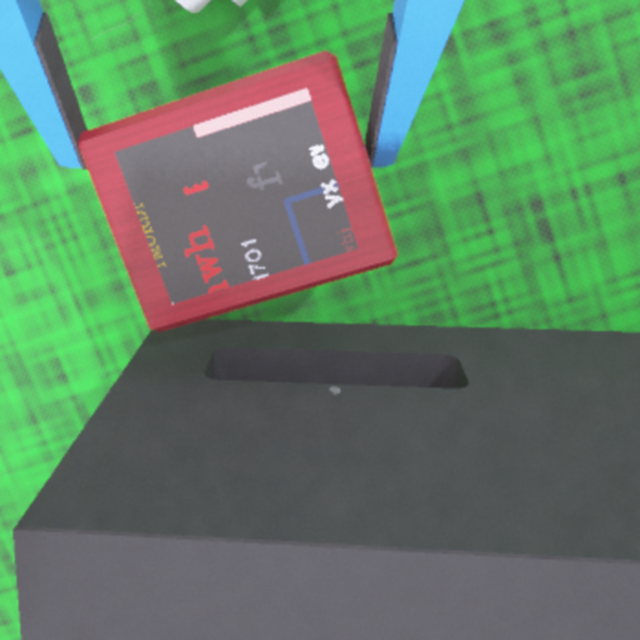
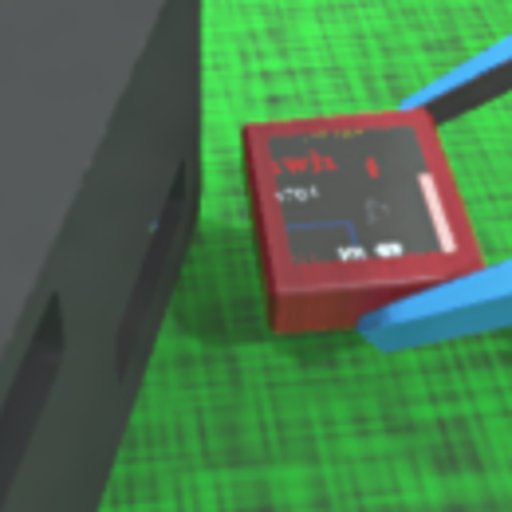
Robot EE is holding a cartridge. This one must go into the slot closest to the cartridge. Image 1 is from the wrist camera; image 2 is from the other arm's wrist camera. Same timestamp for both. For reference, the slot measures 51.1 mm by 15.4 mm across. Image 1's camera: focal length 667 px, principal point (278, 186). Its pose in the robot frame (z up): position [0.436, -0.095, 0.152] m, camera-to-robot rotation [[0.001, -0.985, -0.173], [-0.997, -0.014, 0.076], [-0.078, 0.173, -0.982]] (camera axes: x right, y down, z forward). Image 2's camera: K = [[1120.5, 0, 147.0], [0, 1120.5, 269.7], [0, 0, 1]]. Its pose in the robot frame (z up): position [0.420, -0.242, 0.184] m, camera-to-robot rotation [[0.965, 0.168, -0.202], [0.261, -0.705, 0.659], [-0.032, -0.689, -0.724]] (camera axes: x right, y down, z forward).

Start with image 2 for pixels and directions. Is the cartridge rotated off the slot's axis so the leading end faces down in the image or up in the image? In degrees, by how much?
14° down
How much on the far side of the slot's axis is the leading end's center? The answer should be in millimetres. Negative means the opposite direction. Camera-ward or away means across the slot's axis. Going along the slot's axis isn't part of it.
5.1
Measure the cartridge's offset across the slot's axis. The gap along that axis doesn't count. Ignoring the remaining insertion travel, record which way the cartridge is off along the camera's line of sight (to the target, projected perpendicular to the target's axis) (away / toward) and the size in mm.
Away, 5.1 mm
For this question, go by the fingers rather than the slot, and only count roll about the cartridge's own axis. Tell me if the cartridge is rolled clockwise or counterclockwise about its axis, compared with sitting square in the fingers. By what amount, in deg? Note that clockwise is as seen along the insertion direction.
5° clockwise
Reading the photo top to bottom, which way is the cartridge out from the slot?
Toward the top
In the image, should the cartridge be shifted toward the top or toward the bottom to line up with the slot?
Toward the bottom
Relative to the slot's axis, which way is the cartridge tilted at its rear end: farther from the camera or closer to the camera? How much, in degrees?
12° farther
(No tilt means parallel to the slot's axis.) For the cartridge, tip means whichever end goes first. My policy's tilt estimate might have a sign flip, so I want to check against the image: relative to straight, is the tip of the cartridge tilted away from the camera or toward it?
The tip is tilted toward the camera.
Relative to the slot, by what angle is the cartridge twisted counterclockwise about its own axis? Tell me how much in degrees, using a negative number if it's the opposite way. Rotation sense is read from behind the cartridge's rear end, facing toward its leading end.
1
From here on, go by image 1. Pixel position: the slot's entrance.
(334, 366)
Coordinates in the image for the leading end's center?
(274, 289)
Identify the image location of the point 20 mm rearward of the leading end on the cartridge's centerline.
(240, 192)
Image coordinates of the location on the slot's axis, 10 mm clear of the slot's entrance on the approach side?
(335, 319)
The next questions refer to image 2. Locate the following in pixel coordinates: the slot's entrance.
(153, 265)
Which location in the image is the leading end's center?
(252, 223)
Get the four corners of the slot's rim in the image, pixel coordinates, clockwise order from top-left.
(184, 152), (184, 206), (118, 391), (114, 337)
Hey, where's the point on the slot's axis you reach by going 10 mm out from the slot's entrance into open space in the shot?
(203, 274)
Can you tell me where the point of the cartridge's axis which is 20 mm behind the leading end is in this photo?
(354, 214)
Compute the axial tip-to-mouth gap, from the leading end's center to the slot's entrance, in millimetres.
17.2
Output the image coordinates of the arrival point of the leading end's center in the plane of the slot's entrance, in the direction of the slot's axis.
(167, 209)
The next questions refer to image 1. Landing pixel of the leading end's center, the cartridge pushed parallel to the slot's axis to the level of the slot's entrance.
(274, 373)
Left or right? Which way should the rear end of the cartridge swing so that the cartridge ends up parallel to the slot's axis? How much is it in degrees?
18° right
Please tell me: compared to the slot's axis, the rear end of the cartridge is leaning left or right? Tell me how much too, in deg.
18° left
